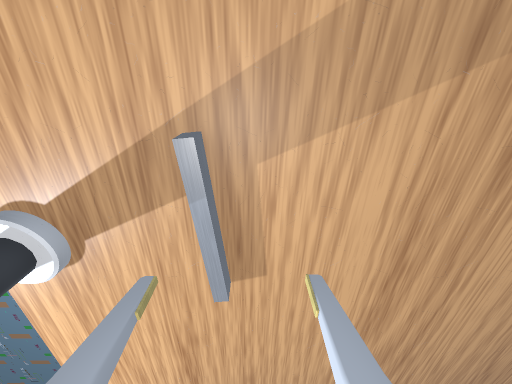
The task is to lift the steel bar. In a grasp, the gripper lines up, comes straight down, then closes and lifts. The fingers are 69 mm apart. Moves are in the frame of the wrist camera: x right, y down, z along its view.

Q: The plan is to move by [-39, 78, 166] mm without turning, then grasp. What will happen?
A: It swings in the fingers, since they grip too far from its center of mass.

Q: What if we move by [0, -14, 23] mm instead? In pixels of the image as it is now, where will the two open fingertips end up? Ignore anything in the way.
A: [176, 237] and [296, 236]

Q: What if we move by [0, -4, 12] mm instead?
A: [167, 261] and [299, 260]

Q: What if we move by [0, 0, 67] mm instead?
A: [197, 243] and [285, 242]

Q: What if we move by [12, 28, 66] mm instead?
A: [213, 280] and [301, 279]
